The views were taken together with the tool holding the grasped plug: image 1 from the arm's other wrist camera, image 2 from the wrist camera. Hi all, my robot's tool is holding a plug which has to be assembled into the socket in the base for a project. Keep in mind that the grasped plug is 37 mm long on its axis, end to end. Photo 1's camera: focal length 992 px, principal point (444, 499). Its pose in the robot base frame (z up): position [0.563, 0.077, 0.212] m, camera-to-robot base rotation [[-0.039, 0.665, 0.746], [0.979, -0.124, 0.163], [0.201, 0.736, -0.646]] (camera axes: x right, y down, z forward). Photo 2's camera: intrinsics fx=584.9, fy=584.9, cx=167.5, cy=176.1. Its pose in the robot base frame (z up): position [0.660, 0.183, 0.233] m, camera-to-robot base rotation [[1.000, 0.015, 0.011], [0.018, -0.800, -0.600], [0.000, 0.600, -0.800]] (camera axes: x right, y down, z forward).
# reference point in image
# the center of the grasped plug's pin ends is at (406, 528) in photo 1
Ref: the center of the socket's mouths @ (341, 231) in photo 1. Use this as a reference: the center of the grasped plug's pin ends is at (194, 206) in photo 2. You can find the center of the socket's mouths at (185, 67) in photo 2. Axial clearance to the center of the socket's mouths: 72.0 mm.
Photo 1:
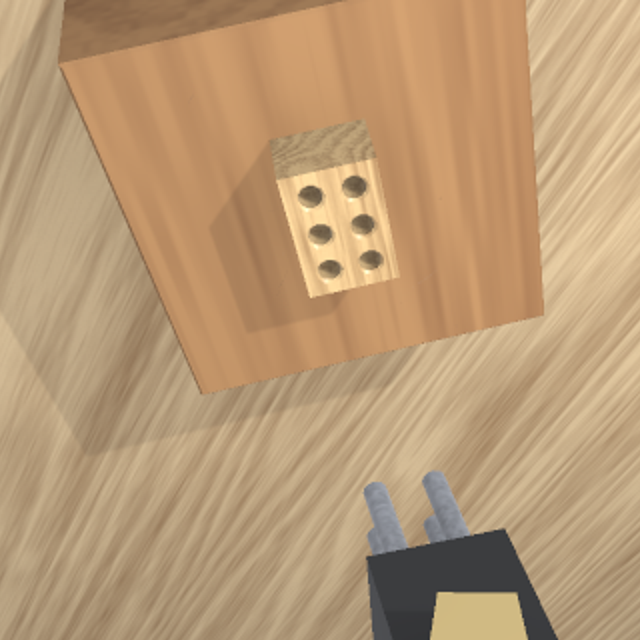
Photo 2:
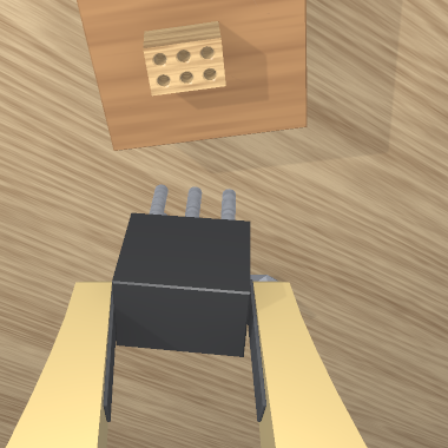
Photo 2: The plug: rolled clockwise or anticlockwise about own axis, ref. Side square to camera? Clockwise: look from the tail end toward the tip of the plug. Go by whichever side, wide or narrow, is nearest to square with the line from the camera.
anticlockwise
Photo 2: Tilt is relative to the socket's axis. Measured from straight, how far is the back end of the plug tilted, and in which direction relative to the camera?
5°, toward the camera
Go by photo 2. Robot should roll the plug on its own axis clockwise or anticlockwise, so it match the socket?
anticlockwise
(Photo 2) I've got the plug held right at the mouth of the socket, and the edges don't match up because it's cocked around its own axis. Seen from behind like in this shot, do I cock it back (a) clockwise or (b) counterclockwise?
b
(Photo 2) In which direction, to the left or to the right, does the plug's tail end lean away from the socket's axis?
left
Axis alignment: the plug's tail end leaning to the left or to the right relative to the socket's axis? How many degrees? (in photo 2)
left, 6 deg
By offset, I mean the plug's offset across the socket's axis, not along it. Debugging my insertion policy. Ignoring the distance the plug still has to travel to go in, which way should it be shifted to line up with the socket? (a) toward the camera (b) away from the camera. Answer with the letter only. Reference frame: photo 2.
a
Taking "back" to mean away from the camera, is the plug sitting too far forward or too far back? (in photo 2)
too far back
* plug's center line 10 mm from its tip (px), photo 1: (425, 579)
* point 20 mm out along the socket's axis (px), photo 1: (357, 296)
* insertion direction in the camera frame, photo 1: [-0.20, -0.74, 0.65]
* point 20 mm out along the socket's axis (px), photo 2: (186, 96)
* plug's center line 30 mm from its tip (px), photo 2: (183, 293)
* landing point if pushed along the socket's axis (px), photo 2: (186, 69)
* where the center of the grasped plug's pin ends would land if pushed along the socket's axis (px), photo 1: (337, 234)
